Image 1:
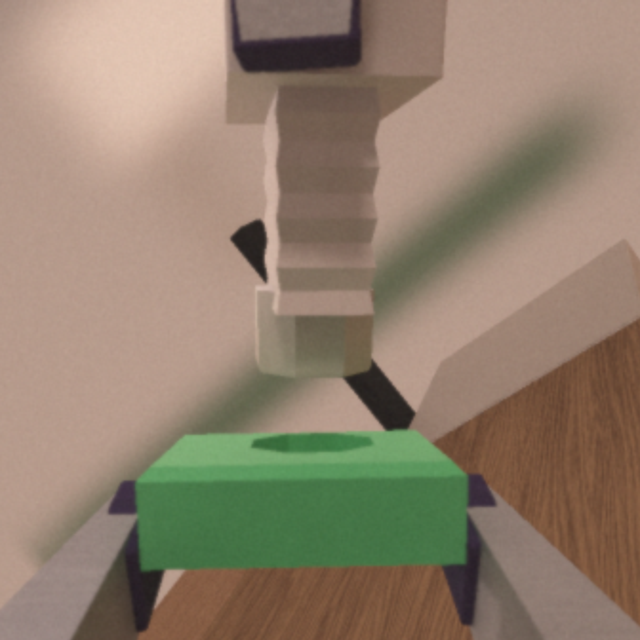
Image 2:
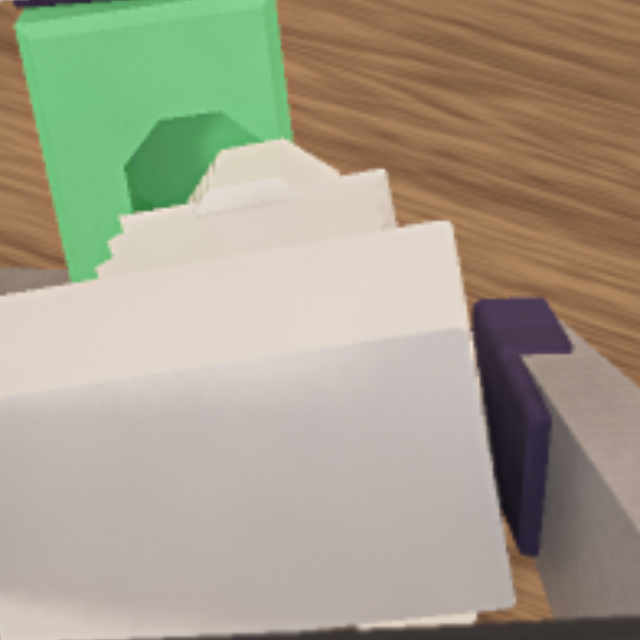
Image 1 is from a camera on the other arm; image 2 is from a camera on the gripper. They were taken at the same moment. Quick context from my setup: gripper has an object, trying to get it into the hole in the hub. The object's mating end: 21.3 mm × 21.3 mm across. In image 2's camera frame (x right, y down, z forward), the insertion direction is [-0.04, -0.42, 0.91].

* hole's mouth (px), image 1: (312, 442)
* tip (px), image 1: (312, 367)
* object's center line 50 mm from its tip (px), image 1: (314, 77)
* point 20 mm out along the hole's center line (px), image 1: (310, 331)
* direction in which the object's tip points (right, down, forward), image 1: [0.00, 0.95, 0.32]
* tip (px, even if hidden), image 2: (270, 210)
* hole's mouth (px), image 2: (201, 184)
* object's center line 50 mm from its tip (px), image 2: (233, 408)
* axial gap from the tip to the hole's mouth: 13.2 mm
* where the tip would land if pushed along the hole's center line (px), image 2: (265, 178)
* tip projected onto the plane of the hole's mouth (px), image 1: (313, 434)
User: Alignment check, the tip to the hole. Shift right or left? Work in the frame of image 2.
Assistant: left
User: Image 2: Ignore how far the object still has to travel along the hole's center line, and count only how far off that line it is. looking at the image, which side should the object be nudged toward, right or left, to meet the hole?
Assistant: left
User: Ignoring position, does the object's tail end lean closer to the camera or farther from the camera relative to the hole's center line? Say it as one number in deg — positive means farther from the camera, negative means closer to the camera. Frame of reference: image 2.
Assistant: 2
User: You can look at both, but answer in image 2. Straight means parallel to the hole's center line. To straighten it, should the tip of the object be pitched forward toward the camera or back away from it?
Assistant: The tip should be pitched back away from the camera.
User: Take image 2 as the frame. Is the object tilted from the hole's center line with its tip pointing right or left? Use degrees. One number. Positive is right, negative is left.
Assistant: 8
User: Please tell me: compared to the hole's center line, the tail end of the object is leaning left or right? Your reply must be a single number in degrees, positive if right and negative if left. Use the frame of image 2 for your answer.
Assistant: -8
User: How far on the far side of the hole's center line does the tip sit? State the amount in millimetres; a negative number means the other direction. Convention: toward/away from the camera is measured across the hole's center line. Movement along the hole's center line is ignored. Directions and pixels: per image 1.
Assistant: 9.7
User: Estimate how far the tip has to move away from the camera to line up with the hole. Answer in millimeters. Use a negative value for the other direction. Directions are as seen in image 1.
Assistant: -9.7
